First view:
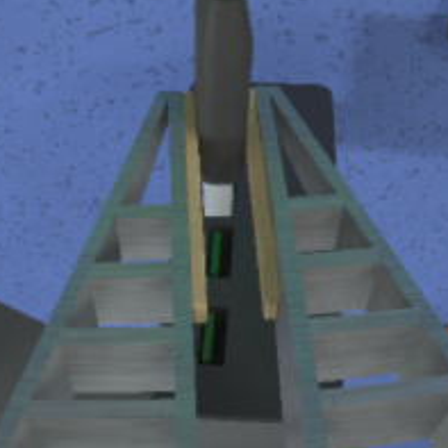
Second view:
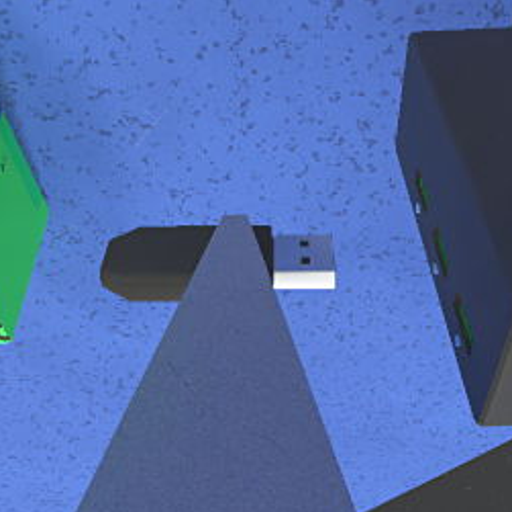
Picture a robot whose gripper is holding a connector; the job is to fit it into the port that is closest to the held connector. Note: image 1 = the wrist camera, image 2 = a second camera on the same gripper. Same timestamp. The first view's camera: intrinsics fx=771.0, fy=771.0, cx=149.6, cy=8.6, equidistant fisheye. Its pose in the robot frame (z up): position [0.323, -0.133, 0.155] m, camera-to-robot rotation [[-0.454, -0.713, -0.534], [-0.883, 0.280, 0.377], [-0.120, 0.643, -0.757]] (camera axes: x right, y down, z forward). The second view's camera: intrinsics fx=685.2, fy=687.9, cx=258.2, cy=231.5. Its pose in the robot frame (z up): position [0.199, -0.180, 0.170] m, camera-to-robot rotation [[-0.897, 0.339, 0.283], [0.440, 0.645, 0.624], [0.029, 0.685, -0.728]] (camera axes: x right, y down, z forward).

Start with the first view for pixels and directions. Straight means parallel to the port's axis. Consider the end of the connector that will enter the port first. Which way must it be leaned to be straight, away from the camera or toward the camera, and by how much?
Away from the camera, 2°
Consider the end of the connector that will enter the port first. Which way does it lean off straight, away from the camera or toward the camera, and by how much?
Toward the camera, 2°
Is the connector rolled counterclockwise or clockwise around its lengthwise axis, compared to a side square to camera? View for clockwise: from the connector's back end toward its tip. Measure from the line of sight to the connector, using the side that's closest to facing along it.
counterclockwise
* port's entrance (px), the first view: (220, 251)
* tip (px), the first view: (216, 189)
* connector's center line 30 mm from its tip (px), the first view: (221, 60)
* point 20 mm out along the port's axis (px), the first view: (221, 190)
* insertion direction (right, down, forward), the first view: [0.05, 0.77, 0.64]
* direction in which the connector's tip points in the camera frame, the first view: [0.03, 0.79, 0.62]
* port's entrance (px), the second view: (440, 250)
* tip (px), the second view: (333, 260)
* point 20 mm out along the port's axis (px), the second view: (339, 254)
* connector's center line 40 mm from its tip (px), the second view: (132, 262)
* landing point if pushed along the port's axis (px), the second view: (440, 255)
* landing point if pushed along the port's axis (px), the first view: (214, 253)
